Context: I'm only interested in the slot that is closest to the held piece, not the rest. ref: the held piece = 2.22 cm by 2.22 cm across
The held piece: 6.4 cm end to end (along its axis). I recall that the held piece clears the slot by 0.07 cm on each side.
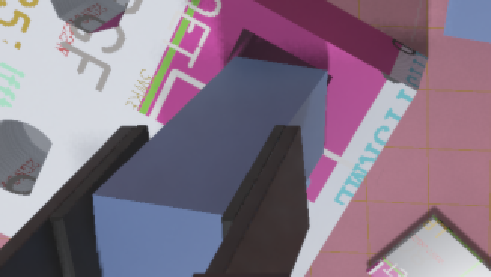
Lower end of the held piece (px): (280,105)
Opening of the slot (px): (267,91)
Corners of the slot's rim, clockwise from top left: (243,27), (333,76), (290,151), (204,105)
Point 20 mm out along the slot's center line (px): (241,126)
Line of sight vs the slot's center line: 28 degrees
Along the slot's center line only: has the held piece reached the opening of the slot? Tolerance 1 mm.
Yes
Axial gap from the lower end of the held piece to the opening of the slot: 0.9 mm
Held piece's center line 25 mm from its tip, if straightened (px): (248,152)
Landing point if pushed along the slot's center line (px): (281,104)
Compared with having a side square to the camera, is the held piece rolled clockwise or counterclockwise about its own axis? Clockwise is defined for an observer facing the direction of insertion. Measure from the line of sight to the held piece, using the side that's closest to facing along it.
Counterclockwise
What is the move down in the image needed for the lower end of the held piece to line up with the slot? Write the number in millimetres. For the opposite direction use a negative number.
-3.3
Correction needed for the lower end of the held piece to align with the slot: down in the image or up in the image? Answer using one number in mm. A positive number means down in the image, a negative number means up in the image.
-3.3
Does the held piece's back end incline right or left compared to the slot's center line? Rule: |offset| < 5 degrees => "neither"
neither
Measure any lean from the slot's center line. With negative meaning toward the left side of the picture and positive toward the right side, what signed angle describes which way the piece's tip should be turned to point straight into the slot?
-3°
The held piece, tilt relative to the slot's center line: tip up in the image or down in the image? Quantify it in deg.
1 degree up
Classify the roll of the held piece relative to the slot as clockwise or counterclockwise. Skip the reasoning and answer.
Counterclockwise
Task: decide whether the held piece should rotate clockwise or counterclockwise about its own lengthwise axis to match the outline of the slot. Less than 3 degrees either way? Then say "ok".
Clockwise
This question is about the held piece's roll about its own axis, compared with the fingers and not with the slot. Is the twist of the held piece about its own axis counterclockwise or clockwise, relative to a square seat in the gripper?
Clockwise
